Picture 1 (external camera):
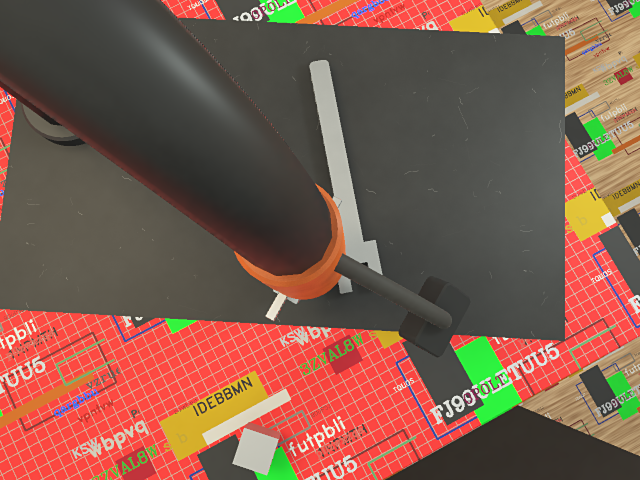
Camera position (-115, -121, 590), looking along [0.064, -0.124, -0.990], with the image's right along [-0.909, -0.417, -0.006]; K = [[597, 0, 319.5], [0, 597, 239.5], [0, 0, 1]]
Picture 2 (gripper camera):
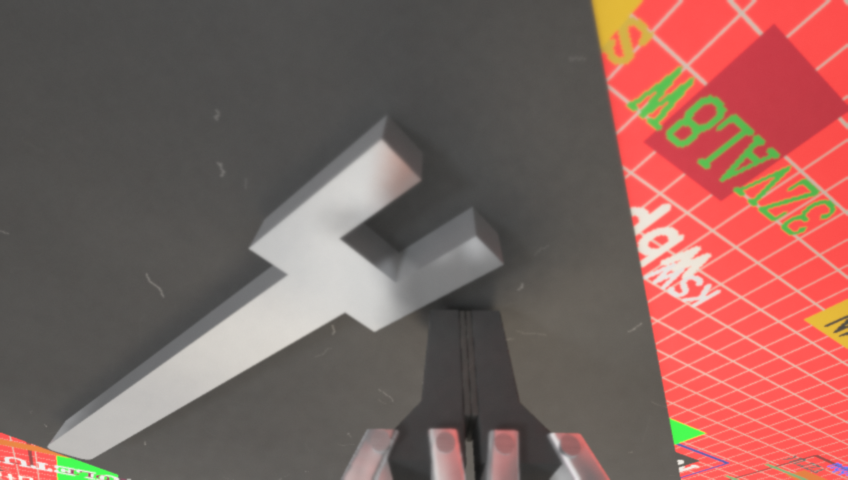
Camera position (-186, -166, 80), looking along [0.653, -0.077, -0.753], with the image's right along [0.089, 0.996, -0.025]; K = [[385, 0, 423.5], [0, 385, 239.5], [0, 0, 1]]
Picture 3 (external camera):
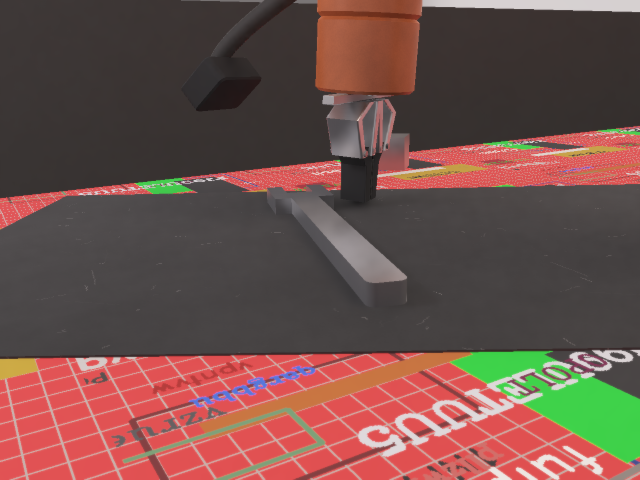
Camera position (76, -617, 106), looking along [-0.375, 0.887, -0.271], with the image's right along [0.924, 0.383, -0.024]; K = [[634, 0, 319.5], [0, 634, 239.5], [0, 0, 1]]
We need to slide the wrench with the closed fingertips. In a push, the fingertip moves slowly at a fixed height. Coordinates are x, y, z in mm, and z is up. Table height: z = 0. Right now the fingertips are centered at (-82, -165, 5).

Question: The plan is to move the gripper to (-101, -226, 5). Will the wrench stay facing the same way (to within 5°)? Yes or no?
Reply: No
